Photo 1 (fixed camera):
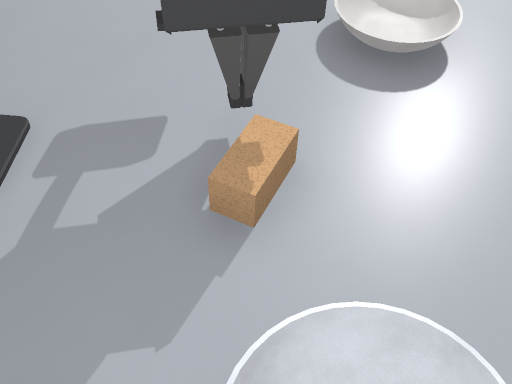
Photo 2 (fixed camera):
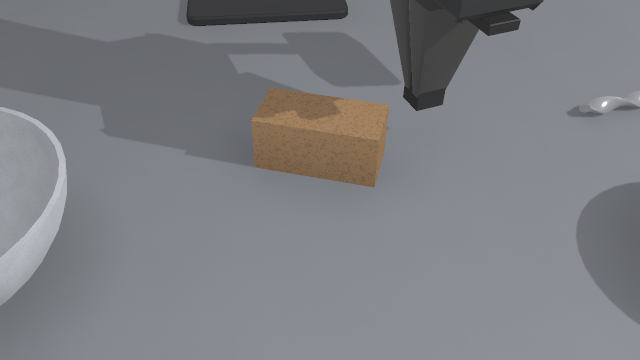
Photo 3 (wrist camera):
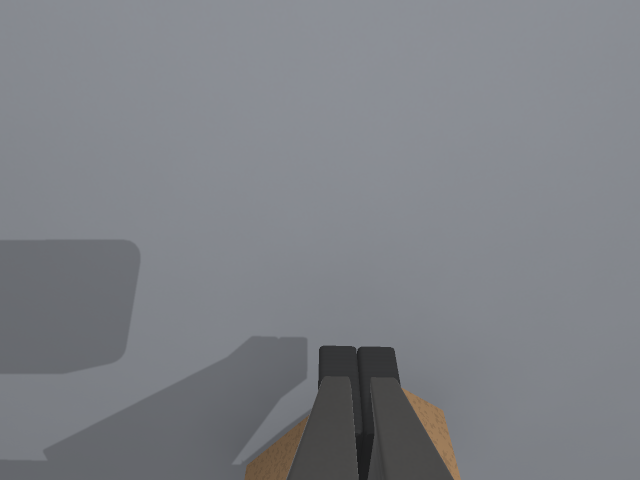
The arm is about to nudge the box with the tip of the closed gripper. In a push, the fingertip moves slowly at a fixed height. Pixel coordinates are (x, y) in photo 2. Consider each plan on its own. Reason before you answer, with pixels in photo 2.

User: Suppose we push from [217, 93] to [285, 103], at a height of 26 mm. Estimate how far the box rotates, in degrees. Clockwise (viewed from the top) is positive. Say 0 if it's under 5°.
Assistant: Center of mass: [321, 136]
Looking along the push, its line passes 18 mm left of the center of mass.
Pushing on the left turns it clockwise.
Answer: 13

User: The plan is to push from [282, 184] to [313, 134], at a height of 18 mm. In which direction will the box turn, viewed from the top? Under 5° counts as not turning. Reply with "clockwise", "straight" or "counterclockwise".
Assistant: Center of mass: [321, 136]
Looking along the push, its line passes 5 mm left of the center of mass.
Pushing on the left turns it clockwise.
Answer: clockwise
